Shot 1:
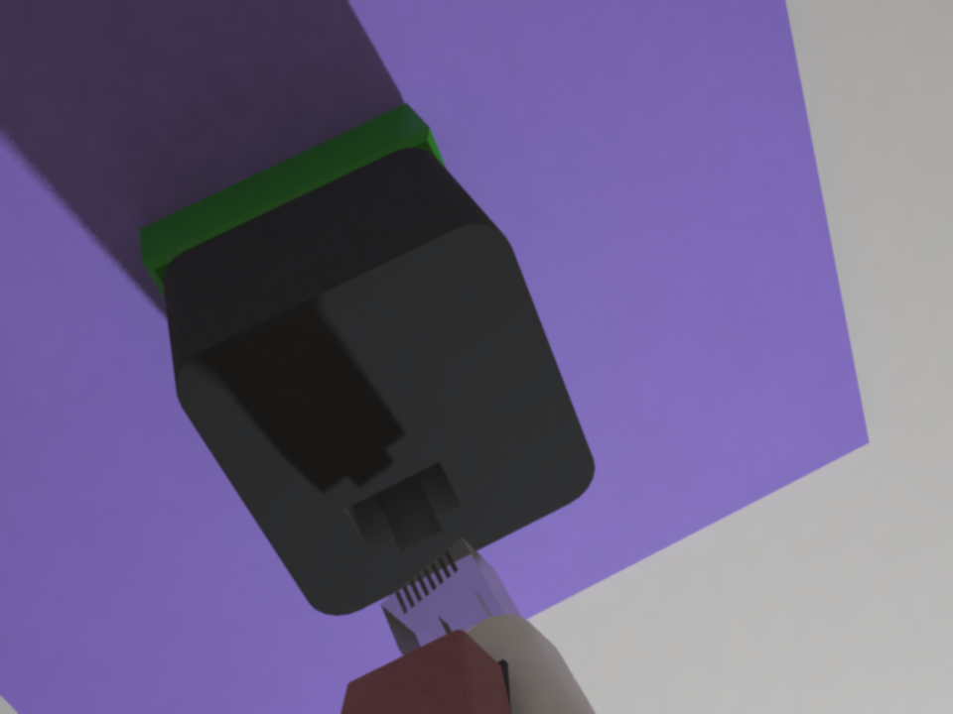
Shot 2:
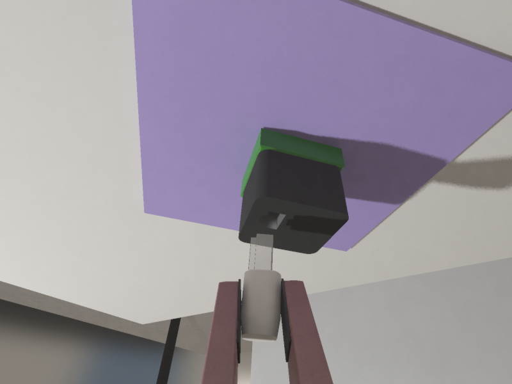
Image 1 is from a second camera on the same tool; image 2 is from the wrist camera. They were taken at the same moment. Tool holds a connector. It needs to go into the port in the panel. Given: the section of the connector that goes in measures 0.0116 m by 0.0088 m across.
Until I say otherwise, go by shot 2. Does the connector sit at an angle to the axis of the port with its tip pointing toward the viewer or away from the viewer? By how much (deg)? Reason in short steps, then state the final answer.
If it were straight, the connector would be seen about 60° from end-on
It's seen about 63° from end-on
Its rear end leans 63 - 60 = 3° away from the viewer, so its tip points toward the viewer
=> toward, 3 deg
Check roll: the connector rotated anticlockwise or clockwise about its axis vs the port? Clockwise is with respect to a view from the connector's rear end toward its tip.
anticlockwise
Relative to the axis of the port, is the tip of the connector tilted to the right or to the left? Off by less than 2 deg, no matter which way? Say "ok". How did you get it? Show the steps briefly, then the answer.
Tip at (264, 240)
30 mm back along its center line: (260, 318)
If it were straight, that would be at (261, 318)
The difference has a component of 1.1 px to the left
At about 2.91 px/mm, that's 1.1 / 2.91 = 0.4 mm
Its rear end leans asin(0.4 / 30) = 1° that way, so its tip points to the right
=> ok
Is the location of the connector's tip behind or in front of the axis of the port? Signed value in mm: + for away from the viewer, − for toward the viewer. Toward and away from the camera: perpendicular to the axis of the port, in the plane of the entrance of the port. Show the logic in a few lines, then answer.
Shot 2: tip at (264, 240), port at (273, 220)
Shot 1: tip at (437, 584), port at (403, 507)
Let g be the gap along the axis, d the offset away from shot 2's camera, and s the offset to the right in shot 2
s ≈ -3.4 mm
In shot 2 it looks 8.1 mm out along the axis: 0.83 g + 0.55 d + 0.01 s = 8.1
In shot 1 it looks 0.2 mm across the axis (right is positive): 0.93 d - 0.36 s = 0.2
Solving: g = 10.5 mm, d = -1.1 mm
=> -1.1
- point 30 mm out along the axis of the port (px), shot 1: (479, 690)
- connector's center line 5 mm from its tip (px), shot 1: (451, 613)
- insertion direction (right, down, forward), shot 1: [-0.30, -0.46, 0.84]
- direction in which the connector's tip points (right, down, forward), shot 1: [-0.33, -0.44, 0.83]
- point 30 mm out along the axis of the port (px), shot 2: (271, 289)
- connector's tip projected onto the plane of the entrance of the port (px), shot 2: (265, 219)
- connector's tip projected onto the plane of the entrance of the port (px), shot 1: (413, 528)
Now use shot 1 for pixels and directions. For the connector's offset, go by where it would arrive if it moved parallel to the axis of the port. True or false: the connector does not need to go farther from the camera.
True
